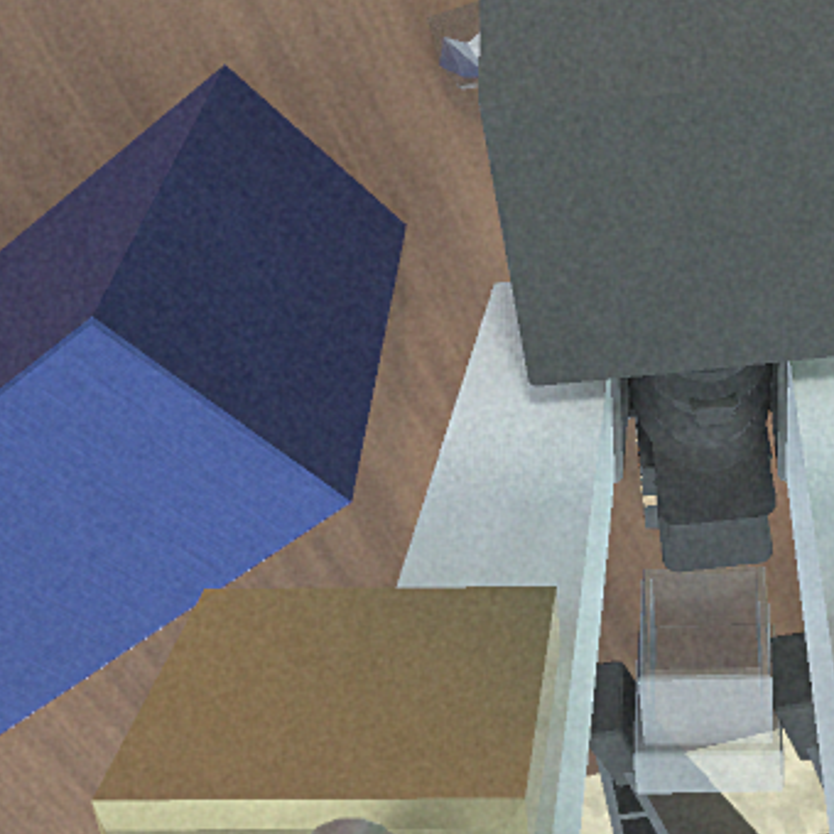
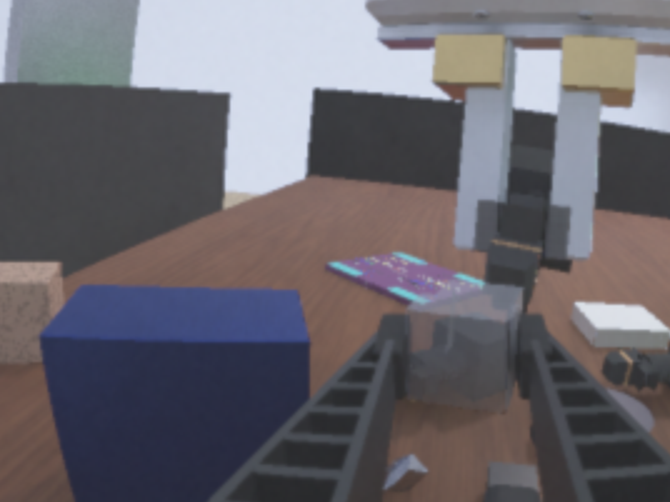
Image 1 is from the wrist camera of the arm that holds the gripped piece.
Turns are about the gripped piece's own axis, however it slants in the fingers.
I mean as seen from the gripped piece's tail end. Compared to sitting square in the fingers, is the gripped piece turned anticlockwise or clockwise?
anticlockwise

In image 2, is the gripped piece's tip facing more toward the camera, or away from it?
toward

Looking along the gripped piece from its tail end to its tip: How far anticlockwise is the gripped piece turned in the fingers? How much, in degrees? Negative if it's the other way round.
6
